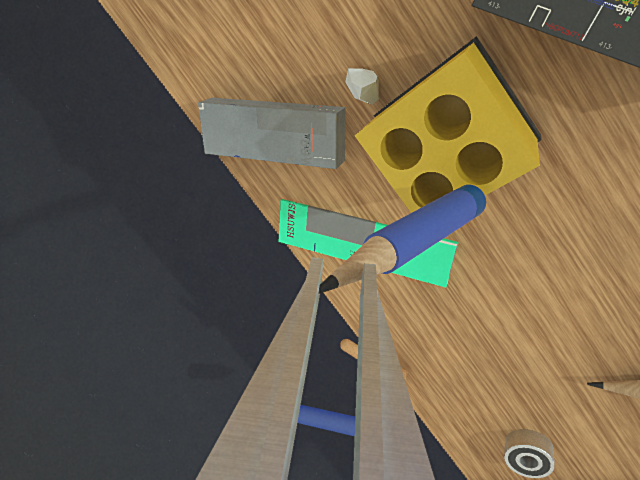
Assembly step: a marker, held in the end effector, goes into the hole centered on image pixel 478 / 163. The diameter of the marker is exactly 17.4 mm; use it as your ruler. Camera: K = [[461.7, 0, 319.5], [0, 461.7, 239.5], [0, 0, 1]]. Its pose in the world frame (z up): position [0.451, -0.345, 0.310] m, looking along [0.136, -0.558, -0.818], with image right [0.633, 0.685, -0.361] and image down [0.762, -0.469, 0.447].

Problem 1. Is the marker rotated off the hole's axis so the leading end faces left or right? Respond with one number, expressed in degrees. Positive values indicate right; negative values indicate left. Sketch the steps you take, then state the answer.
Leading end at (470, 200)
50 mm back along its center line: (421, 229)
If it were straight, that would be at (459, 244)
The difference has a component of 41.4 px left
At about 2.35 px/mm, that's 41.4 / 2.35 = 17.6 mm
Its back end leans asin(17.6 / 50) = 21° that way, so its leading end points right
=> 21

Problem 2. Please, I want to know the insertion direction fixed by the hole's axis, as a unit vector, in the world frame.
[0.00, 0.00, -1.00]

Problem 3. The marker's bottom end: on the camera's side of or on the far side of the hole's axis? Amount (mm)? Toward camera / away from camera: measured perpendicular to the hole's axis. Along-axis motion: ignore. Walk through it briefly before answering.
Leading end at (470, 200), hole at (478, 163)
Gap along the axis ≈ 9.5 mm
Pushed straight in, it lands at (472, 193)
Its miss has a component of 30.6 px away from the camera
Scale that way ≈ 1.82 px/mm
Offset = 30.6 / 1.82 = 16.8 mm
=> Far side, 16.8 mm

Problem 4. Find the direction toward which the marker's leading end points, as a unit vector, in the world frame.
[0.27, 0.23, -0.94]

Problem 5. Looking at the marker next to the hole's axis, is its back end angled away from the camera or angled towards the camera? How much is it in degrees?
Towards, 1°

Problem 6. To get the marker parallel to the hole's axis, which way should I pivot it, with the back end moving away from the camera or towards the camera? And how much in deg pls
Away, 1°

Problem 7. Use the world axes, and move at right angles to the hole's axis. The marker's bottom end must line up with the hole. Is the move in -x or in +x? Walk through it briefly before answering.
Move right ≈ -0.6 mm, along [0.73, 0.68, 0.00]
Move away from the camera ≈ -16.8 mm, along [0.68, -0.73, 0.00]
x: -0.6 × 0.73 + -16.8 × 0.68 = -11.9 mm
=> -x
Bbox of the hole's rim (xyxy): [455, 141, 502, 184]
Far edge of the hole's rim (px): (473, 184)
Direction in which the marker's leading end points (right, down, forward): [0.66, -0.32, 0.68]
